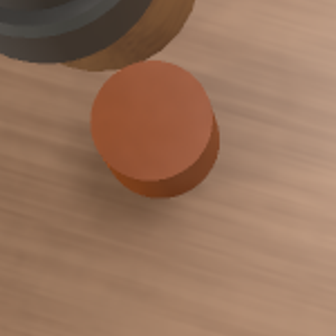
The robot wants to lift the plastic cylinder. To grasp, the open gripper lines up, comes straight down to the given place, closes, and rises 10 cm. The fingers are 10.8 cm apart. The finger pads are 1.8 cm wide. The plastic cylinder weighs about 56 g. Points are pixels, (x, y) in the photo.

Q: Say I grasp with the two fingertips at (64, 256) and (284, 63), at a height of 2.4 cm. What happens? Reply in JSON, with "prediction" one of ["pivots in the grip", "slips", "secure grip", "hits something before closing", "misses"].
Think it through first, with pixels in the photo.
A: Way in: clear.
The fingers overlap it by 1.6 cm from their tips.
Width at the pads: 4.2 cm
Once gripped, the pads press on it about 15° from head-on.
Weight: about 56 g
Center of mass: (156, 130), 1.5 cm horizontally from the middle of where it's gripped
The pads can hold that.
Answer: {"prediction": "secure grip"}
